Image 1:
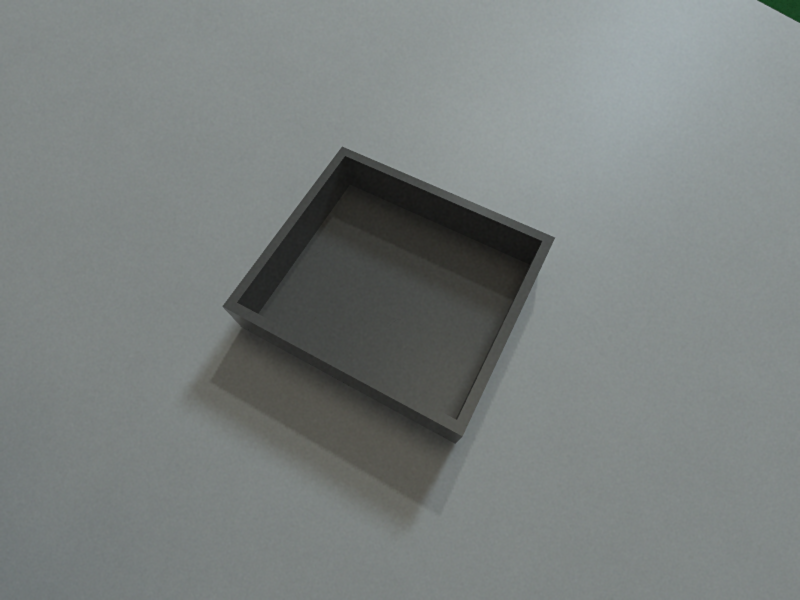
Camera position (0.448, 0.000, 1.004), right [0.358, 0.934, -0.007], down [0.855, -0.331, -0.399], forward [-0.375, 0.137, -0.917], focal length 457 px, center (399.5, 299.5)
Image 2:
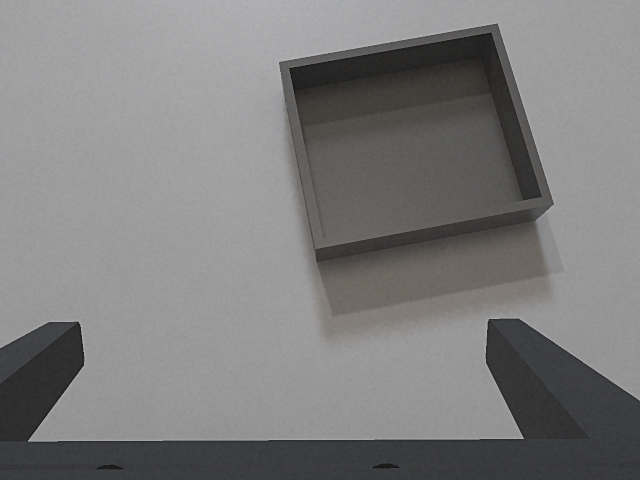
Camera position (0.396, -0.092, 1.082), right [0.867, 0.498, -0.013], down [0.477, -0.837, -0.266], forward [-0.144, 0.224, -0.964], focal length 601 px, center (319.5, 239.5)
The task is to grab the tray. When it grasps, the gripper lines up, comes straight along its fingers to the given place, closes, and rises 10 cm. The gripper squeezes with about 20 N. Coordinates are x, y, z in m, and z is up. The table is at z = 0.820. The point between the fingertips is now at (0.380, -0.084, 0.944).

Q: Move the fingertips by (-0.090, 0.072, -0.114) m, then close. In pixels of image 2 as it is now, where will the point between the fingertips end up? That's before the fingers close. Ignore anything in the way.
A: (213, 130)

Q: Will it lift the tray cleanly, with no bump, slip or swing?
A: Yes.
